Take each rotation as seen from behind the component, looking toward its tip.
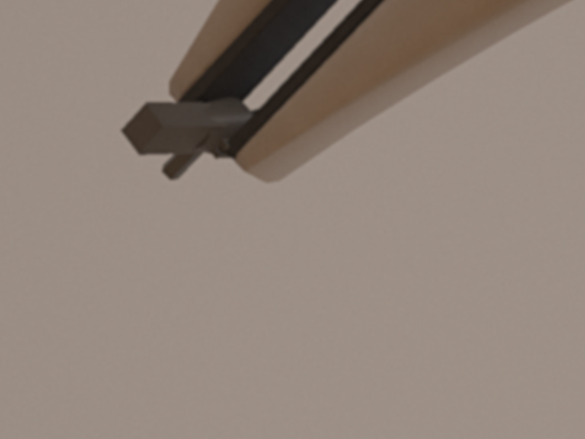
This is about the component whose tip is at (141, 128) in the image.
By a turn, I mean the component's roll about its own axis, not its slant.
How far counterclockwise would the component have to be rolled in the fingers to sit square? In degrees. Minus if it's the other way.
-7
